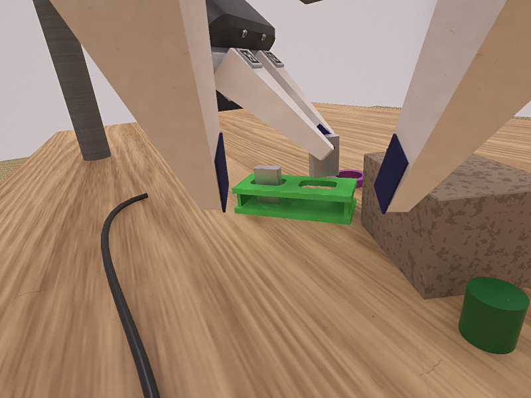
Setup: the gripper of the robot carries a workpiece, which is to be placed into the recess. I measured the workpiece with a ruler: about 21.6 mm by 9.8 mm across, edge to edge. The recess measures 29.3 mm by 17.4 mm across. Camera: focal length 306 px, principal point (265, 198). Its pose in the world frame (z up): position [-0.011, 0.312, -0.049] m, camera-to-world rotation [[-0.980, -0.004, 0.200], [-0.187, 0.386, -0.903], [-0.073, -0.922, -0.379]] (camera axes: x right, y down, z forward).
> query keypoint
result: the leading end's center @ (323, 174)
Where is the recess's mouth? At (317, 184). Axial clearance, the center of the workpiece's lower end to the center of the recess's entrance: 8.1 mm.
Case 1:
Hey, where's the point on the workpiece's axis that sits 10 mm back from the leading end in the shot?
(323, 162)

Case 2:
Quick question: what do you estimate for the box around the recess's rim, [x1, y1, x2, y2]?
[296, 179, 338, 189]

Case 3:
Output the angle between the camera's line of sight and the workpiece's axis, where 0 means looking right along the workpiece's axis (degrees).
71.7

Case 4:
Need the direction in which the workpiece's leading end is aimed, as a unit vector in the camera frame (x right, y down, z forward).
[0.07, 0.92, 0.38]

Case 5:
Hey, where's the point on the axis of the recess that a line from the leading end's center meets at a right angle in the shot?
(317, 174)

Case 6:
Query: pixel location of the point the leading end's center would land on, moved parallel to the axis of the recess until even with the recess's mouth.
(323, 184)

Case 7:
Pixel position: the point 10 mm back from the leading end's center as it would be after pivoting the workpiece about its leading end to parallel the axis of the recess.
(323, 162)

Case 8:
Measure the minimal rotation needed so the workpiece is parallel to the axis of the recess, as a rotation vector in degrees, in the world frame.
[0, 0, 0]

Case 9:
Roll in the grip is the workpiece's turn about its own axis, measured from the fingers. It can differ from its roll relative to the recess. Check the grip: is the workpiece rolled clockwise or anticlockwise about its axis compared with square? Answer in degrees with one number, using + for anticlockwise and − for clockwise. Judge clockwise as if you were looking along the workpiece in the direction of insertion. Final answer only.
29.9

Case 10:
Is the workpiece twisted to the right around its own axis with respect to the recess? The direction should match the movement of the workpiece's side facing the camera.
Yes

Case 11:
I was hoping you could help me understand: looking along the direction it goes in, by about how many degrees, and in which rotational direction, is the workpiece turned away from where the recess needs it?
29.9° counterclockwise

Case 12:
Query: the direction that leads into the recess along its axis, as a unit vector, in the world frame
[0.00, 0.00, -1.00]

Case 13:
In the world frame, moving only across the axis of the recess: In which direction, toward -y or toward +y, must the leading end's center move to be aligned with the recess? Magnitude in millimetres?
Unclear from this view: probably between 7.0 mm -y and 4.0 mm +y. I'd look again from closer, or from another side.

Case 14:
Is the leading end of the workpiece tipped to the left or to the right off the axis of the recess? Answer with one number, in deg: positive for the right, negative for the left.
0.0

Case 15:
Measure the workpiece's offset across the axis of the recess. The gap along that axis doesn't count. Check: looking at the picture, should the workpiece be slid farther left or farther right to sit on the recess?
Farther left

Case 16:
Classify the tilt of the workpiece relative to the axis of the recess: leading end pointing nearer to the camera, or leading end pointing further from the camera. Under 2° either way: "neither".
neither

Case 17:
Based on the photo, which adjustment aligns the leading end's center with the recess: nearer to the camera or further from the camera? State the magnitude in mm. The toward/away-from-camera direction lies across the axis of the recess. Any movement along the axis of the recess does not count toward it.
Can't tell exactly from this view: probably between 5.0 mm nearer and 5.0 mm further. I'd look again from closer, or from another side.

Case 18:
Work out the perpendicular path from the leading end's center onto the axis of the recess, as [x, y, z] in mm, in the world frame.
[4.9, -1.0, 0.0]

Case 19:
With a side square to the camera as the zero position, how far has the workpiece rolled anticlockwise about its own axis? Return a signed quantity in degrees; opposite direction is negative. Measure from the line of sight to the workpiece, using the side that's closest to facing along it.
18.6
